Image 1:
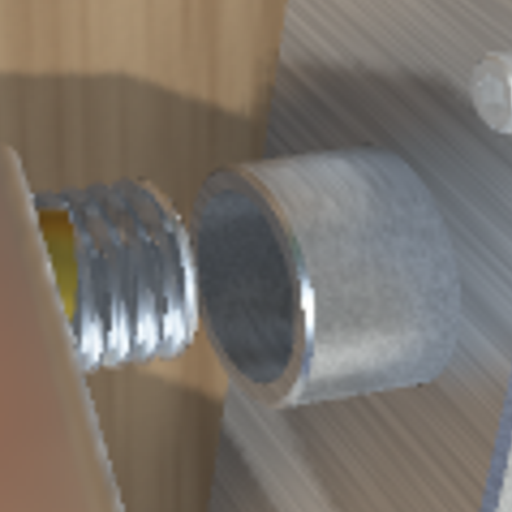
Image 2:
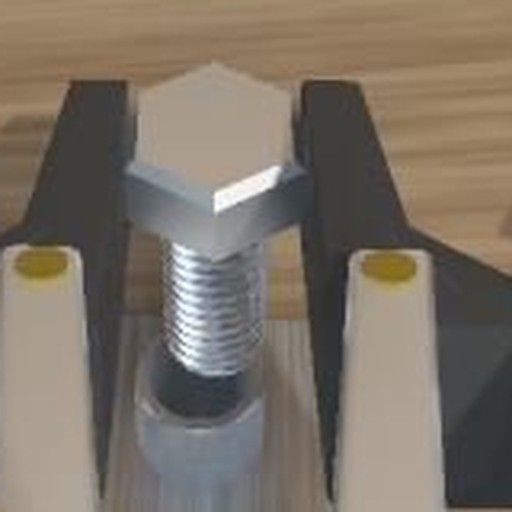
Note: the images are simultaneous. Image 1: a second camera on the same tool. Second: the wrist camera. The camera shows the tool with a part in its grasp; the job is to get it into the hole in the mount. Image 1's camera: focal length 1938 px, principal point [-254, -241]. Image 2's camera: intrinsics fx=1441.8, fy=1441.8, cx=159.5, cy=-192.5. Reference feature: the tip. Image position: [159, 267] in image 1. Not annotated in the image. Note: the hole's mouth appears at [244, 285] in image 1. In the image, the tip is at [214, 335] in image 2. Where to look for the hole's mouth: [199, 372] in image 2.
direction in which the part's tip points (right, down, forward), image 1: [0.96, -0.07, 0.26]
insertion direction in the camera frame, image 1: [0.96, -0.07, 0.26]
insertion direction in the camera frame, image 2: [0.02, 0.83, 0.55]
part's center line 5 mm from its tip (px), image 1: [90, 277]
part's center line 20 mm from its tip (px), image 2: [214, 222]
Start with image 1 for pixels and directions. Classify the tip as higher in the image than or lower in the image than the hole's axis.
higher
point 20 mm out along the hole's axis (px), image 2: [198, 264]
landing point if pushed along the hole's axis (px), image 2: [215, 367]
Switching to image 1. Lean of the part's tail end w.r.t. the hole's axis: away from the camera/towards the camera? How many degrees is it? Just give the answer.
0.0 degrees
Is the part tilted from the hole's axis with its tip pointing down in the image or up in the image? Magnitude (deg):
0.0 degrees
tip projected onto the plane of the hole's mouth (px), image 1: [241, 254]
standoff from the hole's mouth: 6.0 mm
